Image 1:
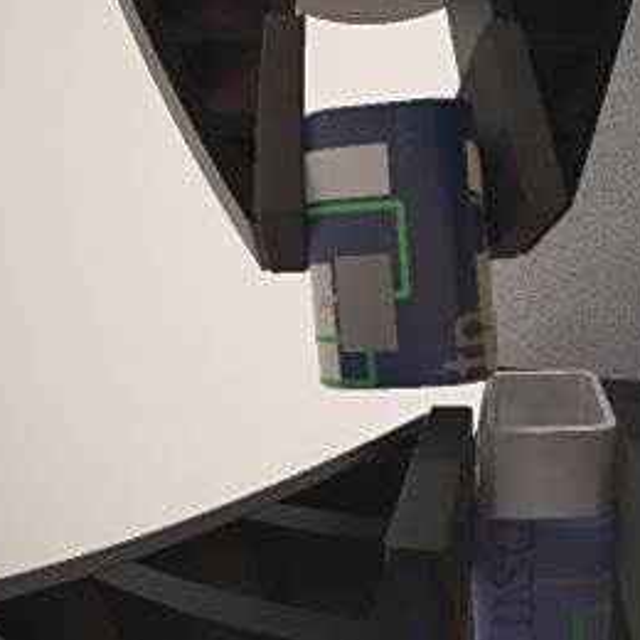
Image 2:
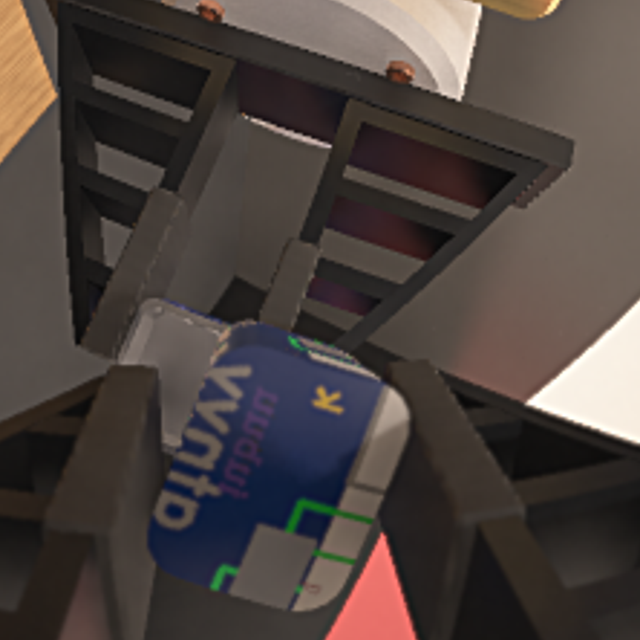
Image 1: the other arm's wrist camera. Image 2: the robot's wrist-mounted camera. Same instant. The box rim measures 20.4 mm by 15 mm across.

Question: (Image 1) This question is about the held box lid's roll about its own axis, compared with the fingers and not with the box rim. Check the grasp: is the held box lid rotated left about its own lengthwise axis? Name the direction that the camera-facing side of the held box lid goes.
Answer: yes

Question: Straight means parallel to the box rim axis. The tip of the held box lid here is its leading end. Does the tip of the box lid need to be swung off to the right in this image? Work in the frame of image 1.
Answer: No.

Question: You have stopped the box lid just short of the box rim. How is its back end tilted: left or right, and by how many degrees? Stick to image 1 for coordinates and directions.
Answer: Left, 5°

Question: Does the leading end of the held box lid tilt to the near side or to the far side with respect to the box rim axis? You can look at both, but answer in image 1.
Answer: near side

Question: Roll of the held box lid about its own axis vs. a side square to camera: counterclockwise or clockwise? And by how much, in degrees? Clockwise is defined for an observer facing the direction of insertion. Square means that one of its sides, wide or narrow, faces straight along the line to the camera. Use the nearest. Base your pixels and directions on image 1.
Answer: 10 degrees clockwise

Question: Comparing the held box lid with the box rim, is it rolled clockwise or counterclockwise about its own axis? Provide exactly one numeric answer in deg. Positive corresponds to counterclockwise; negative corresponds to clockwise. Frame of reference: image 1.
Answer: 1
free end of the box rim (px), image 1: (543, 397)
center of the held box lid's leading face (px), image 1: (418, 368)
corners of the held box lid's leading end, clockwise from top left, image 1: (309, 391), (366, 355), (499, 347), (495, 383)
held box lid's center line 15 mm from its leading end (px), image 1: (407, 247)
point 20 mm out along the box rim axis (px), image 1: (544, 236)
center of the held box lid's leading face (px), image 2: (265, 418)
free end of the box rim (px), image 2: (165, 377)
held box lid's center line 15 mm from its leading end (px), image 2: (270, 446)
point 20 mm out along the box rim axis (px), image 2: (139, 377)
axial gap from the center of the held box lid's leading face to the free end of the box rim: 4 mm
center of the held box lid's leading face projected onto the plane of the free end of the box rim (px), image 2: (265, 416)
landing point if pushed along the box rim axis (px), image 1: (419, 395)
